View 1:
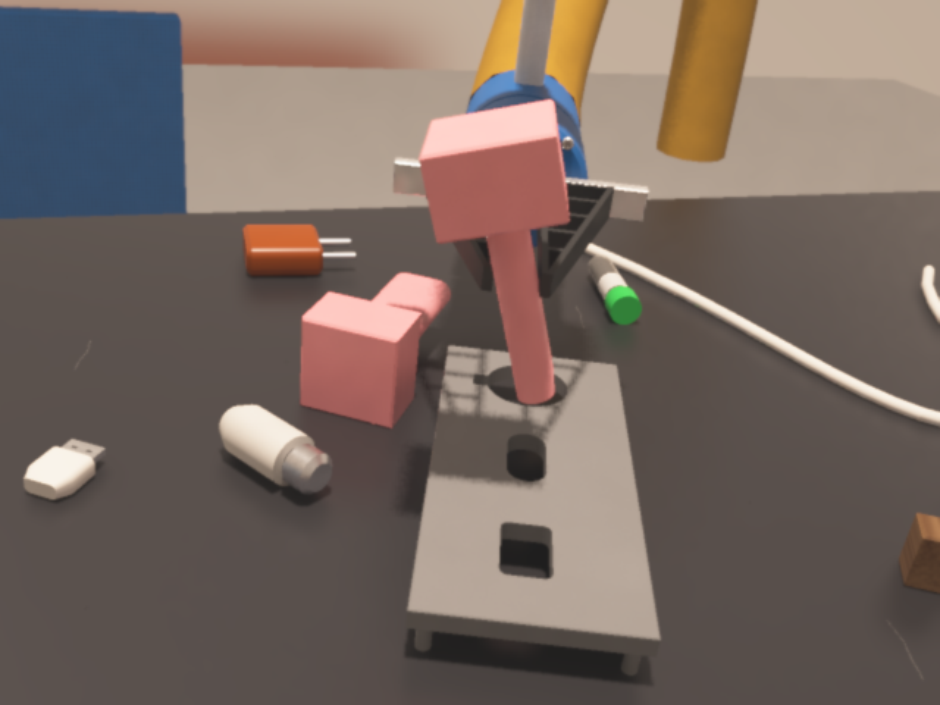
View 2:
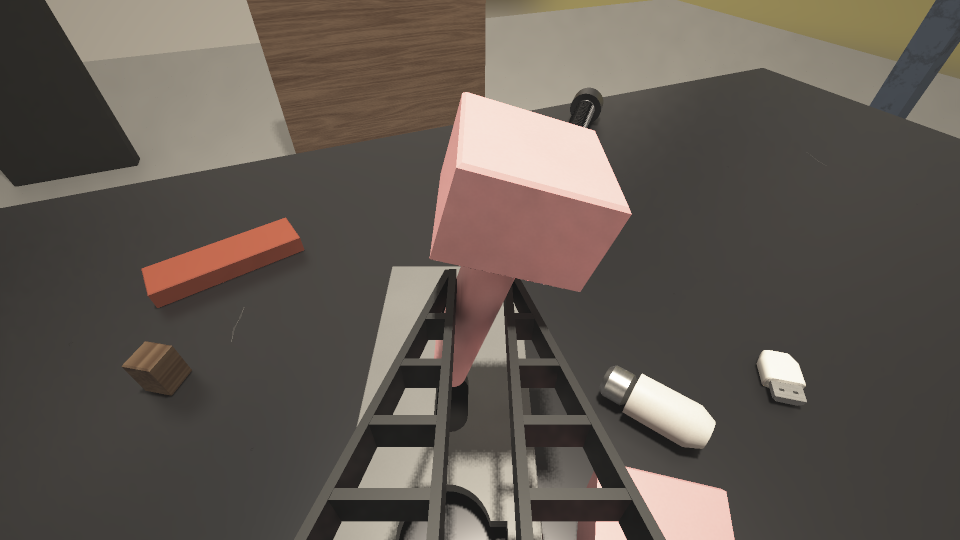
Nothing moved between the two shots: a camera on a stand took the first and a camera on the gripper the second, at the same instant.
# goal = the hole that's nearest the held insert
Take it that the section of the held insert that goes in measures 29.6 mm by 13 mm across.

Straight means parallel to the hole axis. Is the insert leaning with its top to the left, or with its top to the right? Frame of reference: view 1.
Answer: Top to the left
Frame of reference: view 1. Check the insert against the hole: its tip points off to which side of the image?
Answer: Right
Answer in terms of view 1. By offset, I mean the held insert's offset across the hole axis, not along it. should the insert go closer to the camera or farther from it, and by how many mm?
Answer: farther from the camera, 1 mm
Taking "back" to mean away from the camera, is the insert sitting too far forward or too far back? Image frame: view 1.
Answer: too far forward
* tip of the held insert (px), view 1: (535, 382)
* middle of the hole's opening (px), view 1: (526, 456)
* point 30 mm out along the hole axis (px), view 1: (537, 387)
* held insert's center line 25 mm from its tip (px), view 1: (524, 319)
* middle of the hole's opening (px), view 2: (451, 398)
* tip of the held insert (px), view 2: (450, 353)
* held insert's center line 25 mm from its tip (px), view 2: (467, 314)
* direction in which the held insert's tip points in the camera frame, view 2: [-0.29, 0.70, 0.65]
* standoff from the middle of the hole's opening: 32 mm
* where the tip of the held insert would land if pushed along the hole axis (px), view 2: (454, 396)
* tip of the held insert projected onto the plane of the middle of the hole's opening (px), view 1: (524, 457)
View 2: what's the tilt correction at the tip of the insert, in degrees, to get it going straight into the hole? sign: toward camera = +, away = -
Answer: +2°
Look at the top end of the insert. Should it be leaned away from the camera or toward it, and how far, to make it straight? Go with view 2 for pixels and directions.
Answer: Away from the camera, 2 degrees
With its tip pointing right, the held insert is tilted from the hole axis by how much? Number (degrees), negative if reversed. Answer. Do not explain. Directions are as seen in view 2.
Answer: -17
